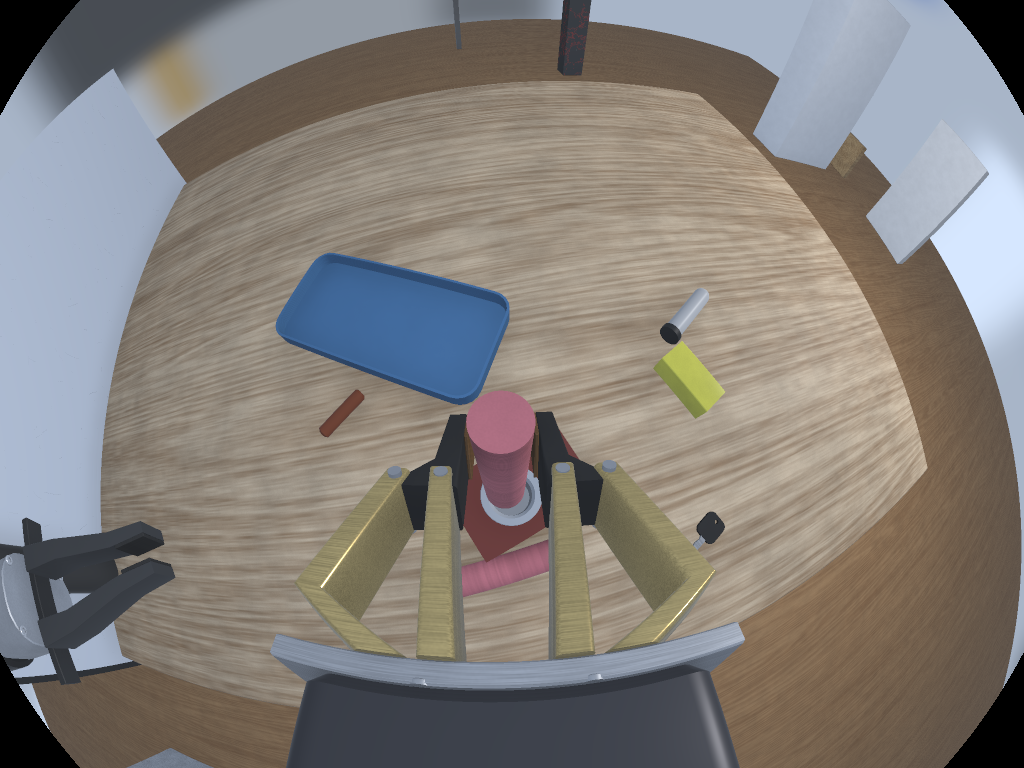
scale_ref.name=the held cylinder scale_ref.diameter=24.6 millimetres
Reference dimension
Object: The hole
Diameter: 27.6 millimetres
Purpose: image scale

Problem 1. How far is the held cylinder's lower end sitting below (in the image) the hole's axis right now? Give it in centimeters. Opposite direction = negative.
-0.28
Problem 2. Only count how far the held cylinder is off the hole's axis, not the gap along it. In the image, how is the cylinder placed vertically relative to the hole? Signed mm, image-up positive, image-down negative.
+2.8 mm
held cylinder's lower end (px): (504, 489)
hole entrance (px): (511, 495)
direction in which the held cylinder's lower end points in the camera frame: [0.00, 0.50, 0.87]
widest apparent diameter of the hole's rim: 41 px
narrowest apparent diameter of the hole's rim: 40 px
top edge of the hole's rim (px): (511, 474)
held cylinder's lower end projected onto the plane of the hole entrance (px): (505, 491)
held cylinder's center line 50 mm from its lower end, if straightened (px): (503, 483)
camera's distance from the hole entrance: 24.3 cm
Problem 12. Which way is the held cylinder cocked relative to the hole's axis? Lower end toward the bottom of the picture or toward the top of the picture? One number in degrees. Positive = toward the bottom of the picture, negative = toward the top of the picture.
9
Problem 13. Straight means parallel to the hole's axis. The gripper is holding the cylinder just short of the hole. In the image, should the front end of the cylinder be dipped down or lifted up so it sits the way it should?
up
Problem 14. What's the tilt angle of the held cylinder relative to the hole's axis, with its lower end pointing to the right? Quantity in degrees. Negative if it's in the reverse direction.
0
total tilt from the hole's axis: 9 deg
